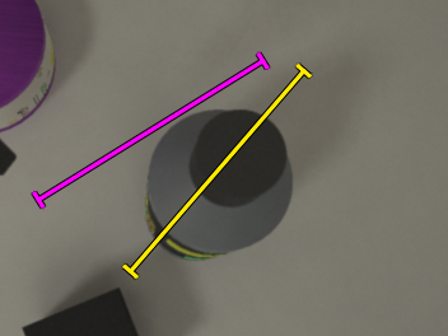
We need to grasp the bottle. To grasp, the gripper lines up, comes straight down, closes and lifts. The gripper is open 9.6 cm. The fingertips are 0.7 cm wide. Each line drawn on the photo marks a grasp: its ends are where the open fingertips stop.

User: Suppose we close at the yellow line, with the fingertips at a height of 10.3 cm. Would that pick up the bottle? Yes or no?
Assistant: Yes
